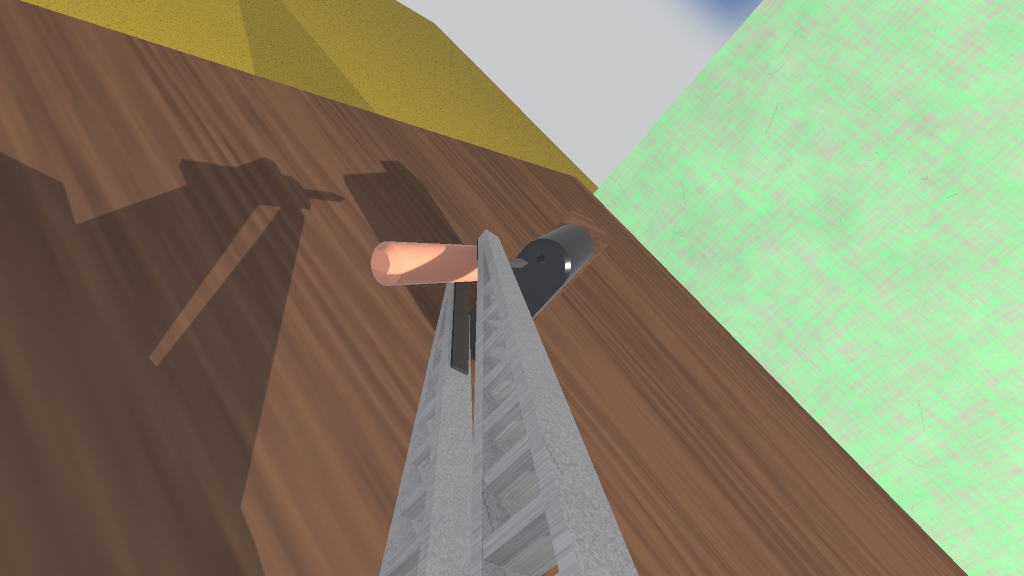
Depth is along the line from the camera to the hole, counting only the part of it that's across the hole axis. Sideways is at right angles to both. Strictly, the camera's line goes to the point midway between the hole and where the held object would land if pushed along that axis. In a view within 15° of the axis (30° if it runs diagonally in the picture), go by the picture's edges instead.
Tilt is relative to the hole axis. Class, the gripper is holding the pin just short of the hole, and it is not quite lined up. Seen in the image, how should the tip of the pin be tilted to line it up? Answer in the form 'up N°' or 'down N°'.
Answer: up 15°
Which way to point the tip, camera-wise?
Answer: Away from the camera.
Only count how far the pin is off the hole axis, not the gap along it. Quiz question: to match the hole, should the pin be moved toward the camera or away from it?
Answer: Toward it
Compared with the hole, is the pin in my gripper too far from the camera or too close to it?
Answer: It's too far from the camera.
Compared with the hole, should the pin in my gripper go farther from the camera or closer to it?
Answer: It should go closer to the camera.
